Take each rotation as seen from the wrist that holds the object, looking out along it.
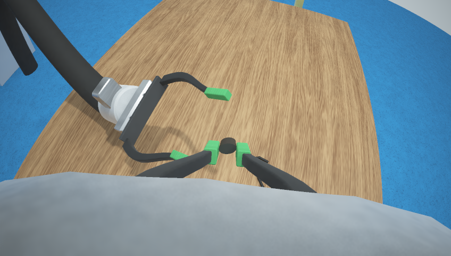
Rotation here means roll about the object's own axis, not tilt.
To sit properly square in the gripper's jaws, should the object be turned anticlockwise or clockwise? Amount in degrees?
10 degrees clockwise
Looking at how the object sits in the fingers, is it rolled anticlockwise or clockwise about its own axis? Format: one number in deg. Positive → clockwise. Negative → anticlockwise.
-10
